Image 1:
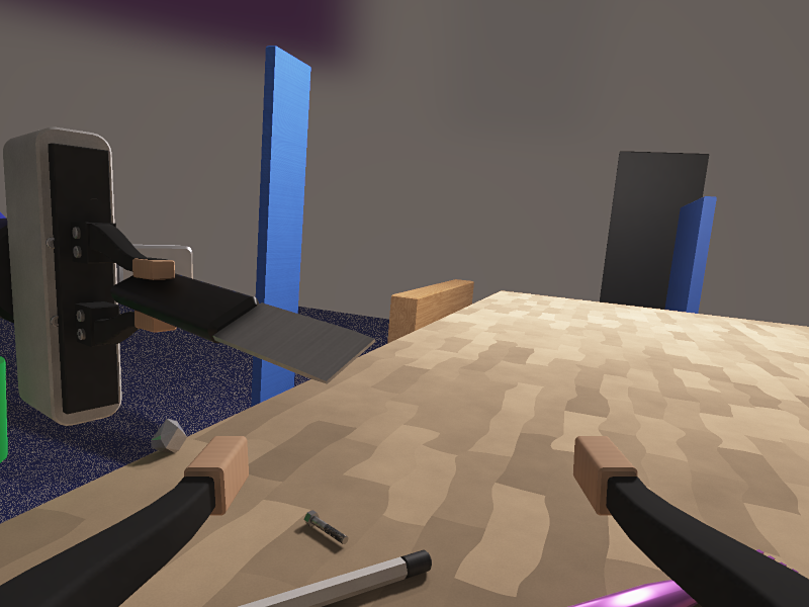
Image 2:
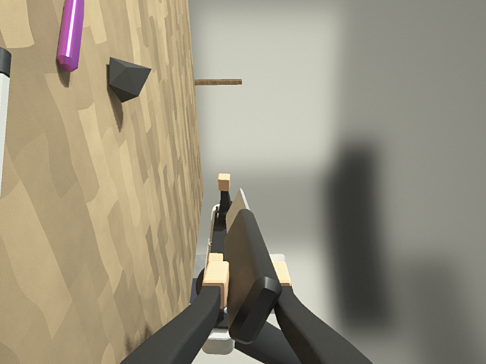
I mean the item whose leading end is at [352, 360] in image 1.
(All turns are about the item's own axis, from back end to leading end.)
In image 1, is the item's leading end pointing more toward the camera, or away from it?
Toward
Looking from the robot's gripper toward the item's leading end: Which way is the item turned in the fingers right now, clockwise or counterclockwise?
Clockwise
